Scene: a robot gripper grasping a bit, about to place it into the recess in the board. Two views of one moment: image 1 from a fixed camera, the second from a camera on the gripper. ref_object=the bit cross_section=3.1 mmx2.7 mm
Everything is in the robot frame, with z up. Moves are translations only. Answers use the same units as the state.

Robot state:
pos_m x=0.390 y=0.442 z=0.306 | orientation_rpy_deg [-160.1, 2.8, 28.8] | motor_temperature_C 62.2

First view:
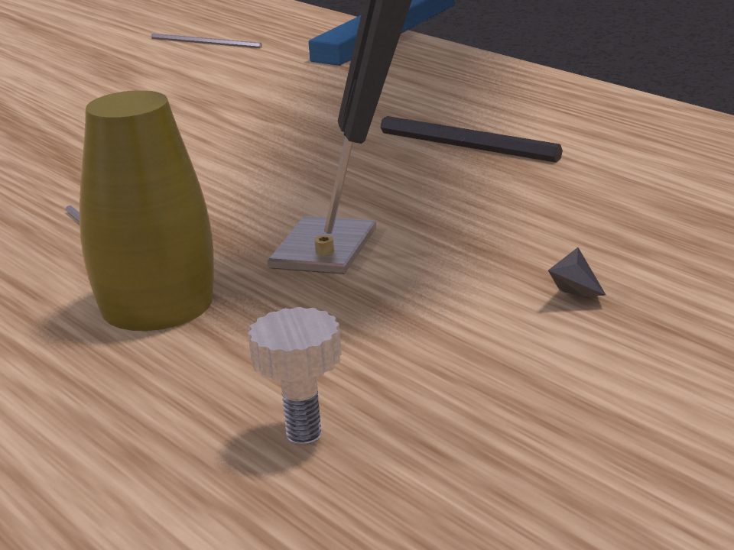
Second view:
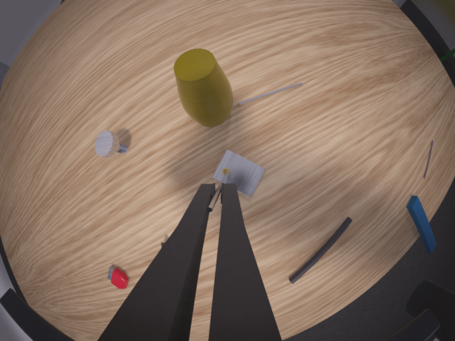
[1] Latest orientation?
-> [-160.1, 2.8, 28.8]

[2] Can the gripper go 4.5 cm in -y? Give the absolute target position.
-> x=0.390 y=0.397 z=0.306
